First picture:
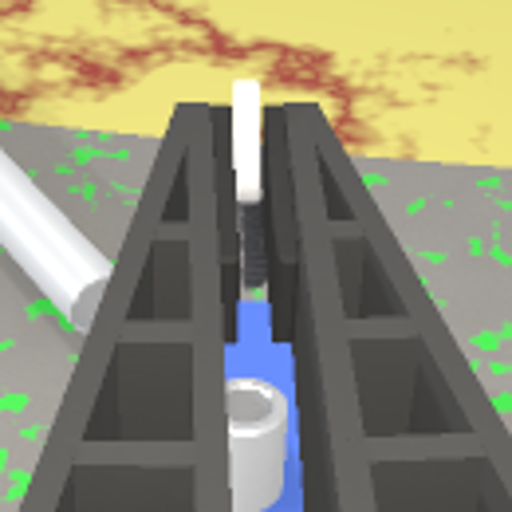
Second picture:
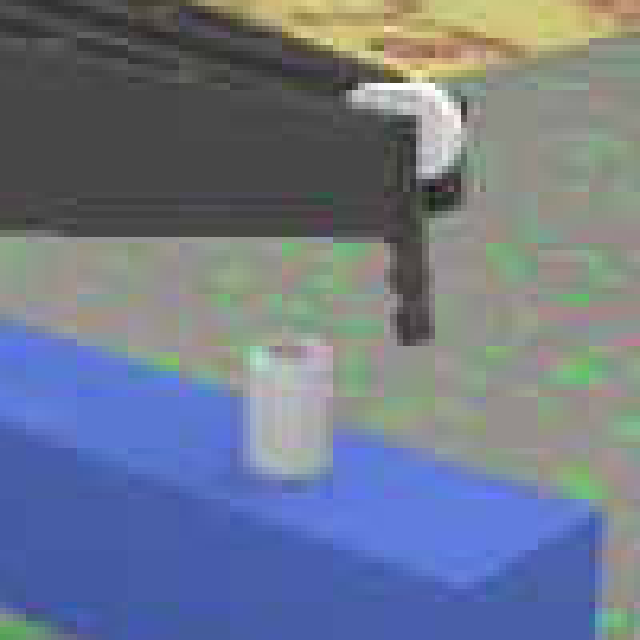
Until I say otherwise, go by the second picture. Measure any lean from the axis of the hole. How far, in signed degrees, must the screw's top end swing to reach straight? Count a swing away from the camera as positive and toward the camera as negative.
-8°
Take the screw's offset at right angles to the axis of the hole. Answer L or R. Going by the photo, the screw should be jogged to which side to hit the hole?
L
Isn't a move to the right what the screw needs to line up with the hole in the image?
No
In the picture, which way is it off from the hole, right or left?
right
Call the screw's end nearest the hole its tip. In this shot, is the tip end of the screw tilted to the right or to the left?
It's tilted to the right.
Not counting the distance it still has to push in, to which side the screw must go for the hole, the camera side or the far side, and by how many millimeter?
To the far side, 8.2 mm.
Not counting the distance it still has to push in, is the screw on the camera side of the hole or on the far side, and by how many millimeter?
On the camera side, 8.2 mm.
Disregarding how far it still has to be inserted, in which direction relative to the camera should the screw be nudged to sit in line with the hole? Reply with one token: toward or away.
away
